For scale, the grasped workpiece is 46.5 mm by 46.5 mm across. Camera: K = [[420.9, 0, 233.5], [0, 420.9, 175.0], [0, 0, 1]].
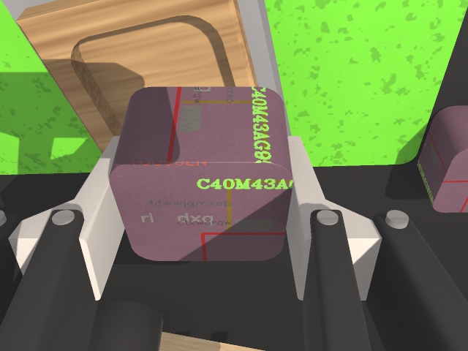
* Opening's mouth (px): (162, 93)
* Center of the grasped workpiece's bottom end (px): (208, 144)
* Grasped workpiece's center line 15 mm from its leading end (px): (206, 179)
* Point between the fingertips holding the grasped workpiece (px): (207, 163)
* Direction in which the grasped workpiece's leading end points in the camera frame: [0.00, -0.75, 0.66]
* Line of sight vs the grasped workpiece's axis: 44°
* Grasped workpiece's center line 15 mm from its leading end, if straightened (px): (205, 178)
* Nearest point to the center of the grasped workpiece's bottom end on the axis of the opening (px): (151, 138)
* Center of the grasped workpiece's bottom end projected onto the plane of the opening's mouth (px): (213, 99)
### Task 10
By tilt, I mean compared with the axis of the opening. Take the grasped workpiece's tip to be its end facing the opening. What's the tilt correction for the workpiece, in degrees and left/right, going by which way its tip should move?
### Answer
2° right
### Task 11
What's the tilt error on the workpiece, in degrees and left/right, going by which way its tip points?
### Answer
2° left
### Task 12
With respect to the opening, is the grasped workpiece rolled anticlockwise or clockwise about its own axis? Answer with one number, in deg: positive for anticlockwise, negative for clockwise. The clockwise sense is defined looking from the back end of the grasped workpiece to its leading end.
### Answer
-14
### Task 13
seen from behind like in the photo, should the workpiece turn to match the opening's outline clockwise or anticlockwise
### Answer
anticlockwise
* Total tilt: 2°
